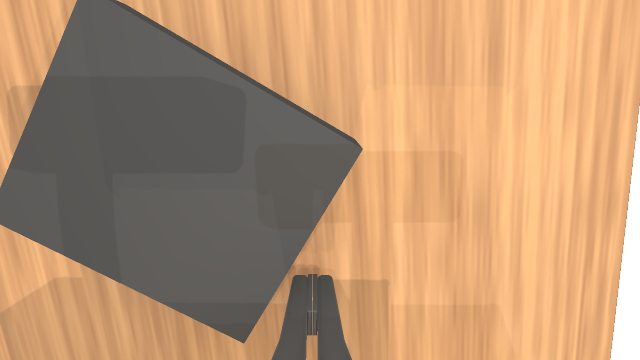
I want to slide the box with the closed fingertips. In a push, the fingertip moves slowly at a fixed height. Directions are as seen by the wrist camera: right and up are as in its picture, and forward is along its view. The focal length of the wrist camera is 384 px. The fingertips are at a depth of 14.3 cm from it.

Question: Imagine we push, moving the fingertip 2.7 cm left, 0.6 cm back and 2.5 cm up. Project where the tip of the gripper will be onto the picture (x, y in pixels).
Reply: (237, 220)

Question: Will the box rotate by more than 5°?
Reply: No.

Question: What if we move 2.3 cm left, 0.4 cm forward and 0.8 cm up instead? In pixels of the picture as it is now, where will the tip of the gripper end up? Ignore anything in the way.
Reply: (252, 261)

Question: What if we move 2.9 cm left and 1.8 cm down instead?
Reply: (235, 334)

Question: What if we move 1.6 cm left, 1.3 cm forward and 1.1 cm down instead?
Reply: (274, 301)
